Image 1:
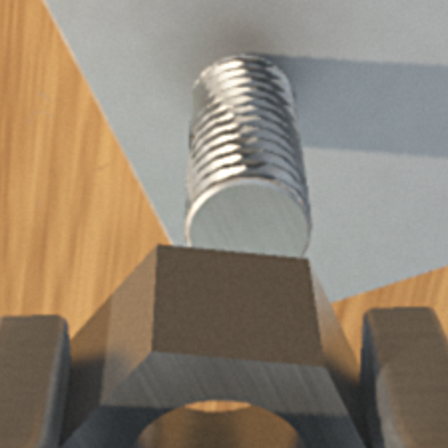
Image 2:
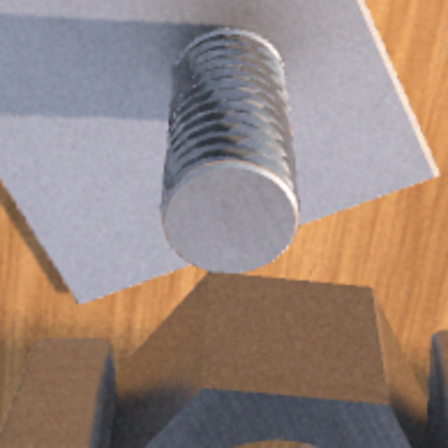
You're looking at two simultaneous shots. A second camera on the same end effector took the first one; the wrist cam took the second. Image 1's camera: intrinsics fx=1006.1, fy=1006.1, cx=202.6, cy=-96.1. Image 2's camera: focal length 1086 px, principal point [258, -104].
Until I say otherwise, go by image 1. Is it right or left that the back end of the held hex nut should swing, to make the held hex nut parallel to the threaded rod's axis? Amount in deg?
Left, 1 degree

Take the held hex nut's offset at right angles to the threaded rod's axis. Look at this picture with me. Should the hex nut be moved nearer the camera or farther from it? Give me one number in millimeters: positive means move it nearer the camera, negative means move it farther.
-3.0 mm

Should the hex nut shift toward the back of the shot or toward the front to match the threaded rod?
Toward the back

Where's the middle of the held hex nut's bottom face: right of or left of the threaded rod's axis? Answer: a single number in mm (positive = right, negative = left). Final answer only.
-4.7
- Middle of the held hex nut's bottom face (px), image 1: [216, 351]
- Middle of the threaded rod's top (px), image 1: [248, 234]
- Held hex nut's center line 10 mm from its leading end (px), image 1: [217, 417]
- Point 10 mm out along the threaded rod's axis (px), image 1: [250, 280]
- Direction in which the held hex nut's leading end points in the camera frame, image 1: [-0.01, -0.36, 0.93]
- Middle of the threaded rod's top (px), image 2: [230, 221]
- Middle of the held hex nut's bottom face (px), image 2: [272, 385]
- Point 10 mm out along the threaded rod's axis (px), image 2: [230, 271]
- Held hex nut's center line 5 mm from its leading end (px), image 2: [273, 419]
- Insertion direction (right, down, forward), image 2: [-0.03, -0.37, 0.93]
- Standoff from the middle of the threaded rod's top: 26.3 mm
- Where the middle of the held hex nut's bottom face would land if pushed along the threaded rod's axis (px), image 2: [264, 237]
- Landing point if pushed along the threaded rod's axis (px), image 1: [217, 218]

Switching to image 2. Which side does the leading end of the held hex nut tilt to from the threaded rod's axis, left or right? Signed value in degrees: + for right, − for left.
1
